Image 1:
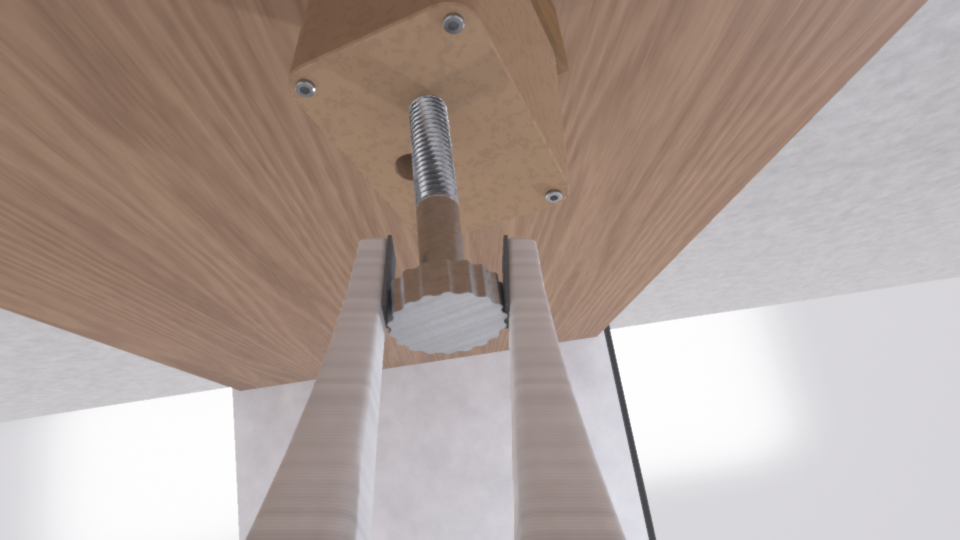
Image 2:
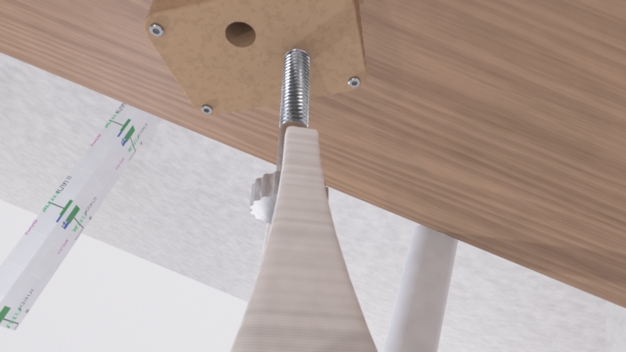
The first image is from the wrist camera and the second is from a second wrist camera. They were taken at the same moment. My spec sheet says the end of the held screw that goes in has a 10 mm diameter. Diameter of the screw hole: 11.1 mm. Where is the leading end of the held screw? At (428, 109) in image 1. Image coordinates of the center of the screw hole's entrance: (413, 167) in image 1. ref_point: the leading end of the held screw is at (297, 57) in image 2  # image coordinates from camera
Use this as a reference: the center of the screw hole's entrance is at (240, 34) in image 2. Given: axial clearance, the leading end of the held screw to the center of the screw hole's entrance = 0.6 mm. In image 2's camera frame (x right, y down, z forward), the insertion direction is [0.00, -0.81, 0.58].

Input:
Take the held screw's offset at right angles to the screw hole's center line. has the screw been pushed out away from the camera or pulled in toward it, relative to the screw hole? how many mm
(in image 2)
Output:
pushed out away from the camera, 6.7 mm

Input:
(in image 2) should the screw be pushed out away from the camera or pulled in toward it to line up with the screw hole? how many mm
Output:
pulled in toward the camera, 6.7 mm

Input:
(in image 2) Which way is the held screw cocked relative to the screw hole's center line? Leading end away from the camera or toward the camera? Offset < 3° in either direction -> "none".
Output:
toward

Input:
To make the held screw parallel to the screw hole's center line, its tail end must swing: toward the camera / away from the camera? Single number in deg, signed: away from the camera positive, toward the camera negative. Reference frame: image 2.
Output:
-6
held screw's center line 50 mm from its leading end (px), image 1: (442, 267)
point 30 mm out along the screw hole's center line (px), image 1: (407, 252)
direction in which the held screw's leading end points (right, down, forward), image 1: [-0.10, -0.81, 0.58]
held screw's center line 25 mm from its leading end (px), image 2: (294, 109)
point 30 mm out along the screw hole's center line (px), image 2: (231, 93)
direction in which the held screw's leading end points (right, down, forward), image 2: [0.02, -0.87, 0.49]
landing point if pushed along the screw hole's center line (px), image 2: (297, 56)
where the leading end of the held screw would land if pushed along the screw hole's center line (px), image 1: (428, 107)
